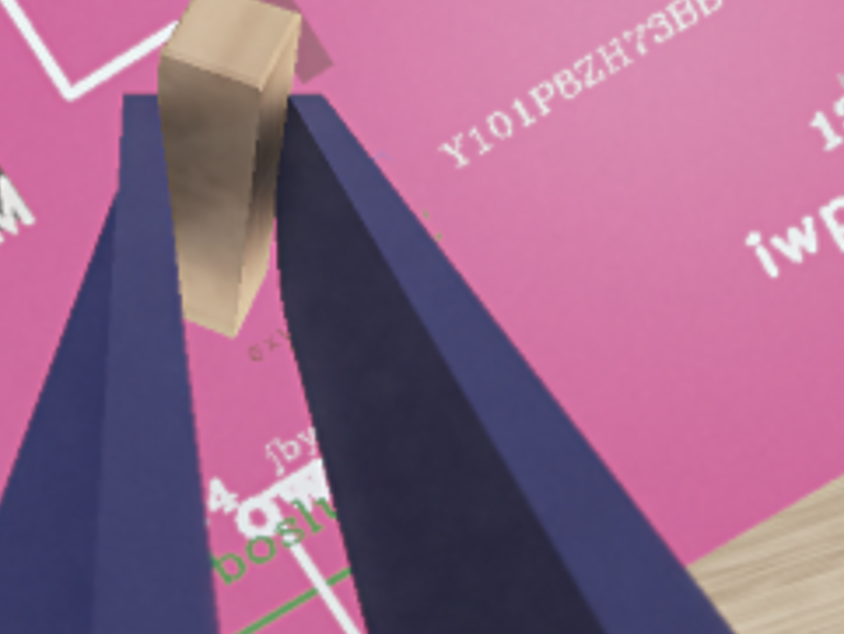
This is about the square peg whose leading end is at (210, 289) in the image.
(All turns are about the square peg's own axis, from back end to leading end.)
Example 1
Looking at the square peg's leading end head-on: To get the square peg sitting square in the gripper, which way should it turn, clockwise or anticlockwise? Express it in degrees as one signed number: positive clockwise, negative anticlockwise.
25.2
